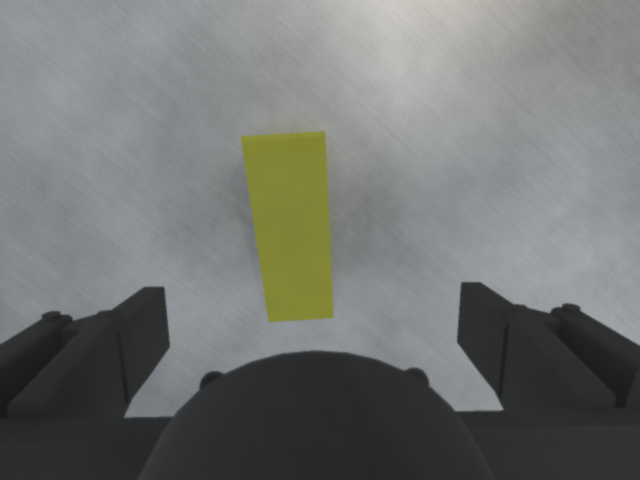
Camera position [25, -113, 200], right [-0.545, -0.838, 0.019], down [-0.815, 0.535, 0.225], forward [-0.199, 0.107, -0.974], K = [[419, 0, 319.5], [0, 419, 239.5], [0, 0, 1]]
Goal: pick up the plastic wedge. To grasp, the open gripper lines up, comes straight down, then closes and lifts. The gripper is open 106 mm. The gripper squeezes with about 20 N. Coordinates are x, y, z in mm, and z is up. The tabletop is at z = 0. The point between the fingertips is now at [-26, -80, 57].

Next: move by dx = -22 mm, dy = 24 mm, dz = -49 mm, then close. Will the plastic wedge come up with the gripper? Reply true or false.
false
